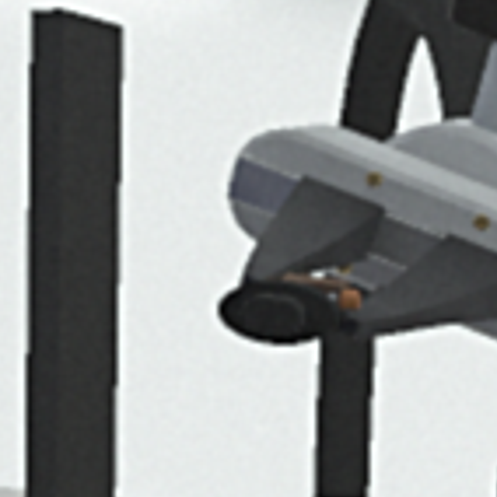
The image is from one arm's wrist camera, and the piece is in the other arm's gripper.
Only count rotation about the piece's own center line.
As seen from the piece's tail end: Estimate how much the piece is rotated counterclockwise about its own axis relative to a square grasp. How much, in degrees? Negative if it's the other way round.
-16
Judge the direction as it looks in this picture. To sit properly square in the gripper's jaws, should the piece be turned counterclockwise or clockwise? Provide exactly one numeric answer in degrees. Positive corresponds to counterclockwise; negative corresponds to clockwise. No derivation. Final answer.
-16
